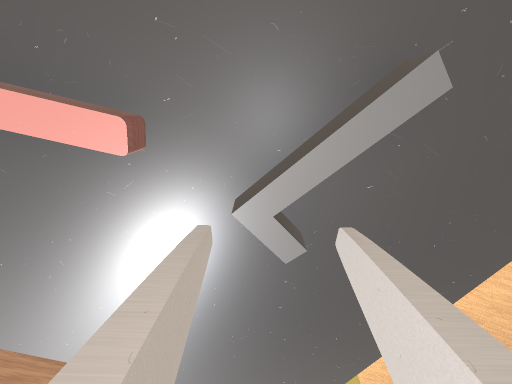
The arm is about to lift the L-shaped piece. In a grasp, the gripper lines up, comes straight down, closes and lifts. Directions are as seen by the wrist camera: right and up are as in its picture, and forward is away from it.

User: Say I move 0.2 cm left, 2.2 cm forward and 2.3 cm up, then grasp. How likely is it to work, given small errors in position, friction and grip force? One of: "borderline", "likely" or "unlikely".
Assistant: likely

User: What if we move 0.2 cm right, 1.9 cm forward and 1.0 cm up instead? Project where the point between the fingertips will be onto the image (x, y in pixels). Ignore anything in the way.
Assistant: (274, 214)

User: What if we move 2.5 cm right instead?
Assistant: (314, 234)
